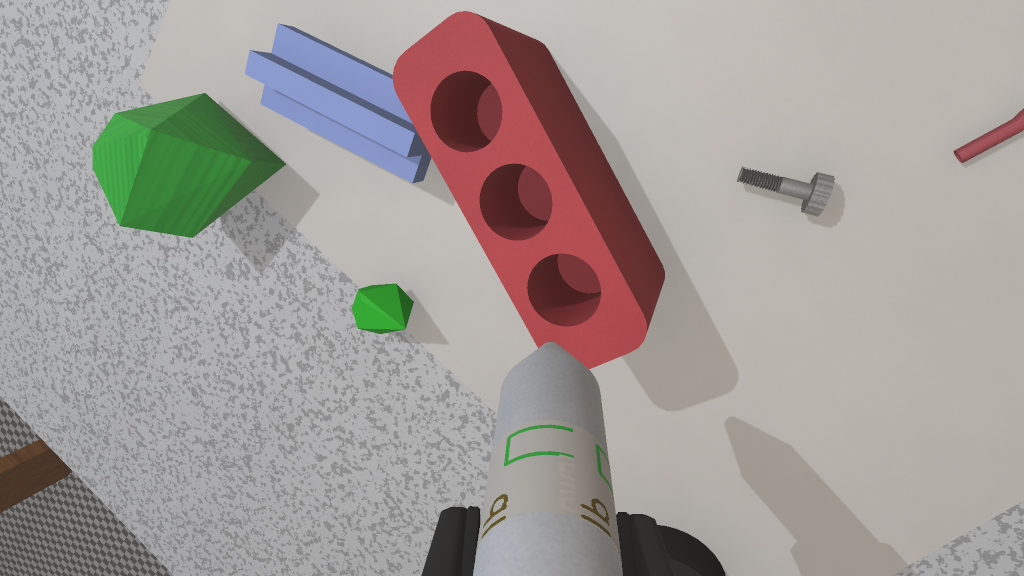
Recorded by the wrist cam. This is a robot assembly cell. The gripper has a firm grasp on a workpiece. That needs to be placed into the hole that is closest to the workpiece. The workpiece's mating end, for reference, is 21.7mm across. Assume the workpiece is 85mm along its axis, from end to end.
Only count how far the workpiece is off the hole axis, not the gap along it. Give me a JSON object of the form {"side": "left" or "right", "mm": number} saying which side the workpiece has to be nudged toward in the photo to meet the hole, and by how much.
{"side": "left", "mm": 6.5}
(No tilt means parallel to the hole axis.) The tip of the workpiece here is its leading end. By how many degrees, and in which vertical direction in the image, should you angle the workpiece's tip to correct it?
7° down
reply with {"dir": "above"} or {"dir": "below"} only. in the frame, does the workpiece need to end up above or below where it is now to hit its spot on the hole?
{"dir": "above"}
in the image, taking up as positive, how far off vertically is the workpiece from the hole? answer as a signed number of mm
-4.2 mm
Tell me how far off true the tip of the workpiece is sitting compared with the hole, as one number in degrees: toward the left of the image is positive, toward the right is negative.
15°
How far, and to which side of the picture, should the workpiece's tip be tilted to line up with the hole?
15° to the right
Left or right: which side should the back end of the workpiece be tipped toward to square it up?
Left
